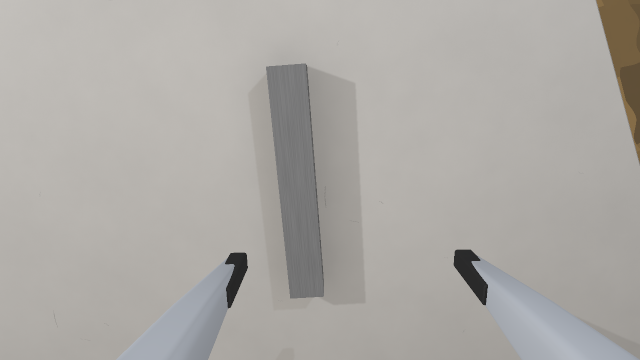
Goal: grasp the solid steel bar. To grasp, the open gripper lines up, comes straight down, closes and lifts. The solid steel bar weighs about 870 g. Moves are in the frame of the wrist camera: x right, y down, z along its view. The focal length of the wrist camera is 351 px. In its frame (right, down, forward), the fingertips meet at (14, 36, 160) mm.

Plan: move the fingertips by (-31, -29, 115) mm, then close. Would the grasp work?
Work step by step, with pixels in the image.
Open fingertips: (238, 190) and (358, 188)
Their height above the table: 9 mm
Way in: clear.
The fingers overlap it by 13 mm from their tips.
Width at the pads: 27 mm
Once gripped, the pads press on it head-on.
Weight: about 870 g
Center of mass: (298, 186), 3 mm horizontally from the middle of where it's gripped
The pads can hold that.
Answer: Yes.

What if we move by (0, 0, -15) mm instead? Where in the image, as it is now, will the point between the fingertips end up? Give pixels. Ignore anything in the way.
(353, 267)

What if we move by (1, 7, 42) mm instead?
(344, 255)

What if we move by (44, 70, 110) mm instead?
(395, 317)

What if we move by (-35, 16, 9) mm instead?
(276, 289)

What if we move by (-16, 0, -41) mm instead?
(314, 286)

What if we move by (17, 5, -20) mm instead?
(397, 282)

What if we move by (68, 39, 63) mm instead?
(448, 298)

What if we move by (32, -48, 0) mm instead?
(420, 153)
